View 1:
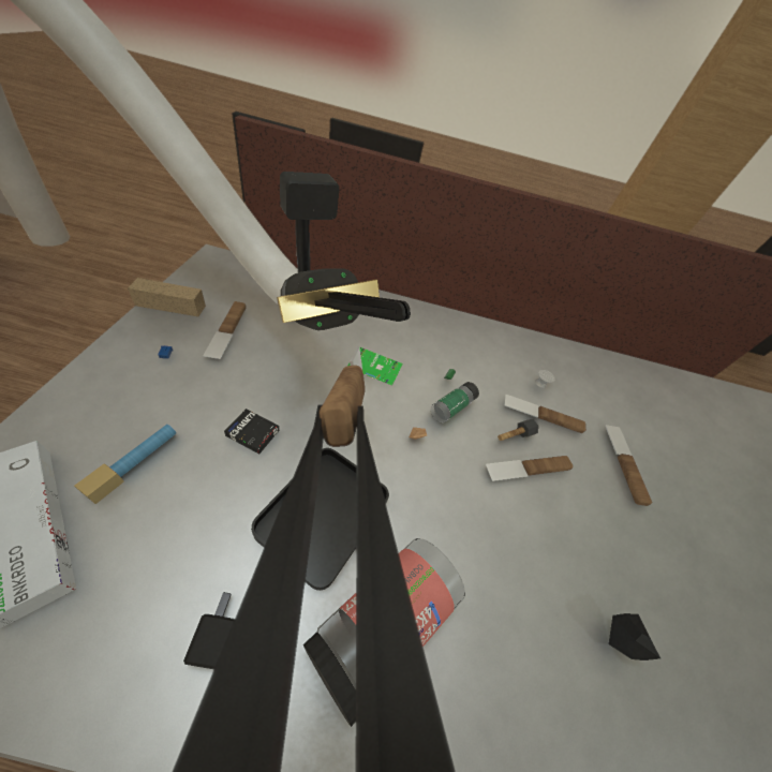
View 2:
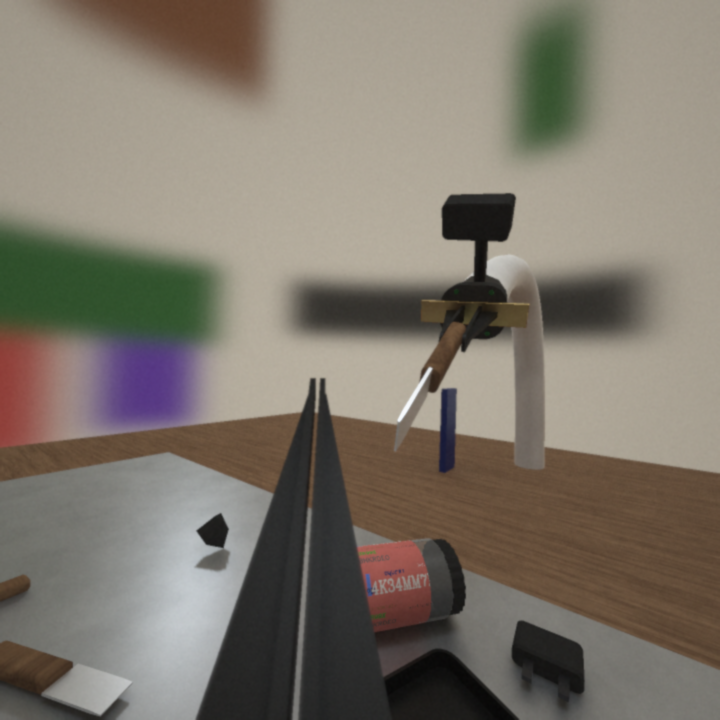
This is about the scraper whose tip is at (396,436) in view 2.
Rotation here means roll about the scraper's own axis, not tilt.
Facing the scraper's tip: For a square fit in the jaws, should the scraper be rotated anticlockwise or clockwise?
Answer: Anticlockwise
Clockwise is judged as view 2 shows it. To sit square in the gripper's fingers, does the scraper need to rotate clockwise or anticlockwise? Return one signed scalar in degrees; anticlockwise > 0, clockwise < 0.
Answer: +9
